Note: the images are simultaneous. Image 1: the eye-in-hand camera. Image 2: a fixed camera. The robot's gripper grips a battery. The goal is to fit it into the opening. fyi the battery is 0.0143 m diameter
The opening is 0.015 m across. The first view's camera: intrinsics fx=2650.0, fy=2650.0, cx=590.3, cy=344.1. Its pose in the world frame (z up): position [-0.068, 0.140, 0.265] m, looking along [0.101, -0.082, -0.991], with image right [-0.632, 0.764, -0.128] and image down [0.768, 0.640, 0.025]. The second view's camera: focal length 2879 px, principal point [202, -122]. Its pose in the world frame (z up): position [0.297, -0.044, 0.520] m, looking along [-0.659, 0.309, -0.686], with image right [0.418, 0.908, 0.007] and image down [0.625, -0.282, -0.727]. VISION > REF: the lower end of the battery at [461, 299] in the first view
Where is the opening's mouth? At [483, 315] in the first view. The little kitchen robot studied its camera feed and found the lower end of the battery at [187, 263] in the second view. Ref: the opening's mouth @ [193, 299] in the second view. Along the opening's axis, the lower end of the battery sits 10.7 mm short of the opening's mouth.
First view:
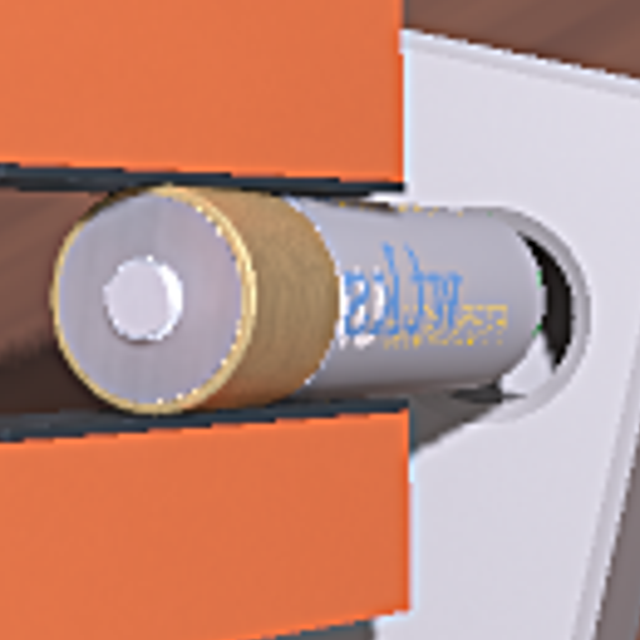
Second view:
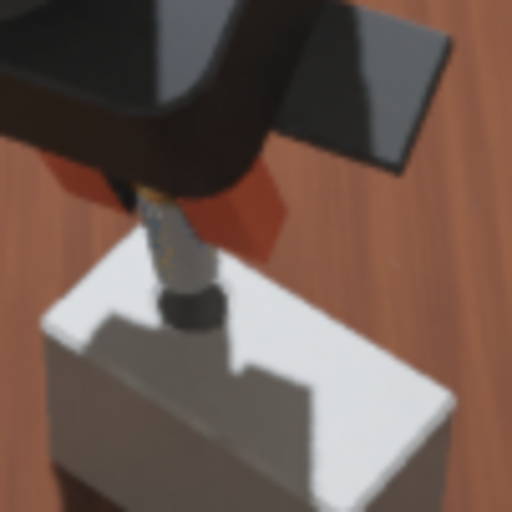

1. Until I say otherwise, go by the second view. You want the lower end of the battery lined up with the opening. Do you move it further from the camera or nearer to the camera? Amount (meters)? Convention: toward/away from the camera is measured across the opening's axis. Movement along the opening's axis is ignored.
Nearer, 0.001 m
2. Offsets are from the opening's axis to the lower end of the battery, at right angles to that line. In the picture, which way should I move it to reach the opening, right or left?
right
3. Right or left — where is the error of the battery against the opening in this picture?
Left
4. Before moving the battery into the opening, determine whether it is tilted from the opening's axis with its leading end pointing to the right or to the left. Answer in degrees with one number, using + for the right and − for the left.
+6
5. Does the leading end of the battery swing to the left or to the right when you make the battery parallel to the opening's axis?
Left
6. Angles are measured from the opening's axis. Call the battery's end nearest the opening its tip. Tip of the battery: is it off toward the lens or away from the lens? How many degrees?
Away from the lens, 11°
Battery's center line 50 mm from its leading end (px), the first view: [148, 299]
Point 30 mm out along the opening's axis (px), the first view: [413, 321]
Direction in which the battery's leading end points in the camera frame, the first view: [0.34, -0.02, 0.94]
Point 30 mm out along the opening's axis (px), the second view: [193, 205]
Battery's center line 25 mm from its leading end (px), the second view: [174, 204]
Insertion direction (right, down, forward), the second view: [-0.01, 0.73, 0.69]
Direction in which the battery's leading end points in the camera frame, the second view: [0.09, 0.58, 0.81]
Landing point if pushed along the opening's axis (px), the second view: [187, 296]
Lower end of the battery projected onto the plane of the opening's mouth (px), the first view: [484, 298]
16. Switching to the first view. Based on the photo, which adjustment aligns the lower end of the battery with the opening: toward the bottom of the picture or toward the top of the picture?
Down
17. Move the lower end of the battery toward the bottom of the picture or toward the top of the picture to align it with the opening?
Down
